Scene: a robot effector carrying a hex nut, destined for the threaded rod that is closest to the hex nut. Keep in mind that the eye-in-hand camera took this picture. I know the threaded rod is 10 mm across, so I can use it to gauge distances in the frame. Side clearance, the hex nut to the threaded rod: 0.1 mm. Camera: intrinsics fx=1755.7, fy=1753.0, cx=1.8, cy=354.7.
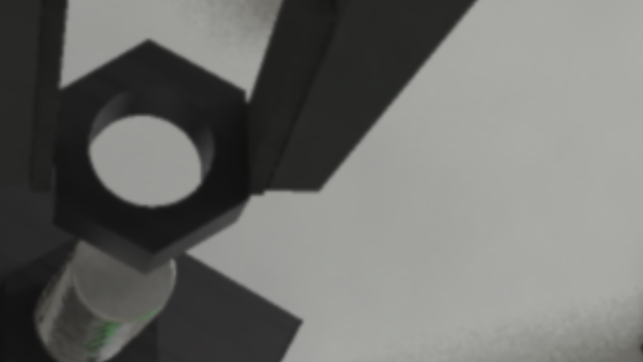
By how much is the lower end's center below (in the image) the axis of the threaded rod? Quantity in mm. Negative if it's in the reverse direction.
-7
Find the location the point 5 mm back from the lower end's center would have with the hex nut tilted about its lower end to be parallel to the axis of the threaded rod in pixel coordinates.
(154, 156)
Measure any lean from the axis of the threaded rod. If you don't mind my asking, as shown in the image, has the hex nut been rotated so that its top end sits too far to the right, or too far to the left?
Its top end sits 6.3° too far to the left.
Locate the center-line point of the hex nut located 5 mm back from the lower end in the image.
(147, 157)
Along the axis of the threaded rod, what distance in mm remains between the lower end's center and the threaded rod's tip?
8 mm
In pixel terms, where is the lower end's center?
(142, 172)
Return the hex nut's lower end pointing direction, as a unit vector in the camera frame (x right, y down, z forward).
[-0.01, 0.16, 0.99]
